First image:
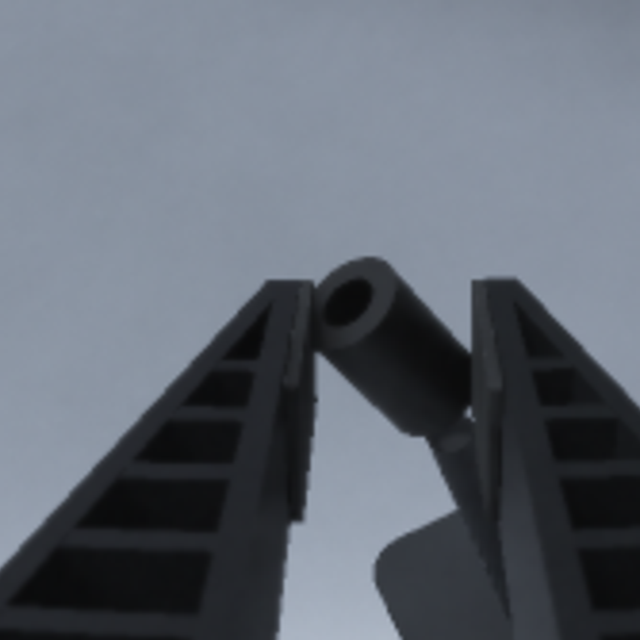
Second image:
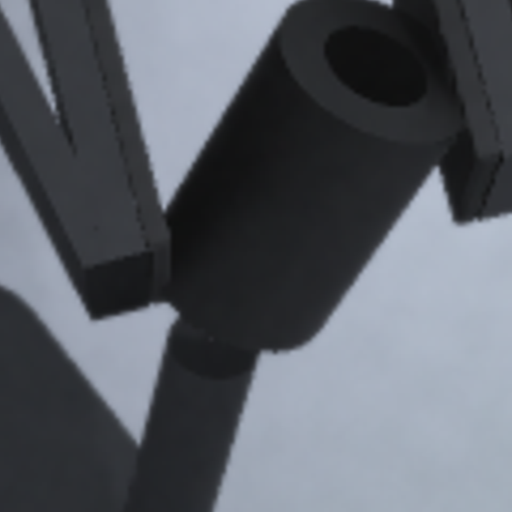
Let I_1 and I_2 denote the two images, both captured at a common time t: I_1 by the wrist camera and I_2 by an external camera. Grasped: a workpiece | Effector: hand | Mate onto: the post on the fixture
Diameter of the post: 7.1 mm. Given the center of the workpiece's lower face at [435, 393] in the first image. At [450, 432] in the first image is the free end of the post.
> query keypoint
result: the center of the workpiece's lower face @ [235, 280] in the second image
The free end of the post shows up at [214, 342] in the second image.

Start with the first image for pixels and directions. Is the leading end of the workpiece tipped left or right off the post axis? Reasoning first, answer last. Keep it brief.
Leading end at [435, 393]
20 mm back along its center line: [356, 311]
If it were straight, that would be at [395, 297]
The difference has a component of 41.6 px left
At about 7.89 px/mm, that's 41.6 / 7.89 = 5.3 mm
Its top leans asin(5.3 / 20) = 15° that way, so its leading end points right
=> Right

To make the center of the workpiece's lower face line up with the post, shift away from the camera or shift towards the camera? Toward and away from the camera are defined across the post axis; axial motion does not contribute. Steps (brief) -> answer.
The first image: leading end at [435, 393], post at [450, 432]
The second image: leading end at [235, 280], post at [214, 342]
Let g be the gap along the axis, d the offset away from the first image's camera, and s the offset to the right in the first image
s ≈ 0.2 mm
In the first image it looks 5.7 mm out along the axis: 0.63 g + 0.78 d = 5.7
In the second image it looks 4.8 mm out along the axis: 0.65 g - 0.57 d - 0.5 s = 4.8
Solving: g = 8.2 mm, d = 0.7 mm
=> Towards

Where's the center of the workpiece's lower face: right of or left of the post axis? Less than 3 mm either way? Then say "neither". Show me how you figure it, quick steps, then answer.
Leading end at [435, 393], post at [450, 432]
Gap along the axis ≈ 8.2 mm
Pushed straight on, it lands at [450, 427]
Its miss has a component of 1.8 px right
Scale that way ≈ 7.11 px/mm
Offset = 1.8 / 7.11 = 0.3 mm
=> neither
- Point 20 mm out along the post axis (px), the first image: [412, 343]
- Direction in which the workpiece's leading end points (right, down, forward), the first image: [0.50, 0.65, 0.56]
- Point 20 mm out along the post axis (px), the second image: [263, 162]
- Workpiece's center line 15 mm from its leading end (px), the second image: [328, 138]
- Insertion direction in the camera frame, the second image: [0.00, 0.56, 0.83]
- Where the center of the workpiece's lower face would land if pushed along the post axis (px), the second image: [216, 351]

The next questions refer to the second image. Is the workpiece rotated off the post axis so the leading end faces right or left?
Left

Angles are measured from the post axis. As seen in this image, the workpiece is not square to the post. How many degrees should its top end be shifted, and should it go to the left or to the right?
14 degrees, to the left
